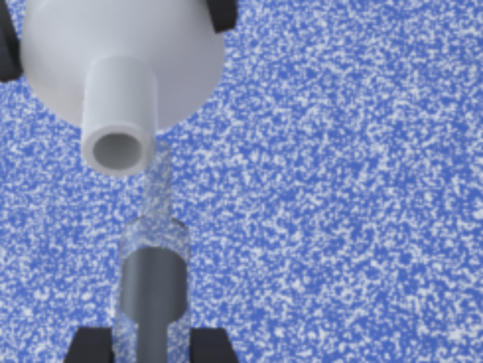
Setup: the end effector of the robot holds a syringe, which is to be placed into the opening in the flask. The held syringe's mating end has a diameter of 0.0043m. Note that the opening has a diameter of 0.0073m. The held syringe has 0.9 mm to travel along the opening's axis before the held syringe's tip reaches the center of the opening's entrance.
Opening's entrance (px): (118, 151)
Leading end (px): (159, 148)
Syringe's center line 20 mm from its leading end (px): (155, 251)
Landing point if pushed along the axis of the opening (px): (159, 144)
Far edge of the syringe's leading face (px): (158, 157)
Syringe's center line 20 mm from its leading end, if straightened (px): (158, 251)
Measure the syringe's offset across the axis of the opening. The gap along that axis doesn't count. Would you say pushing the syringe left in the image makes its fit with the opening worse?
No
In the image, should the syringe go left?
Yes
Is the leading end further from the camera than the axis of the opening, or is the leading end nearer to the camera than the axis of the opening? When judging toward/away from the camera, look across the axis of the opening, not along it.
Nearer
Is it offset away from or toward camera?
Toward
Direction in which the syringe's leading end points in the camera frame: [0.03, -0.67, 0.74]
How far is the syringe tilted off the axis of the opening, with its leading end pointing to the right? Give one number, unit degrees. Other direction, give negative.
1
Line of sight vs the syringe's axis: 42 degrees
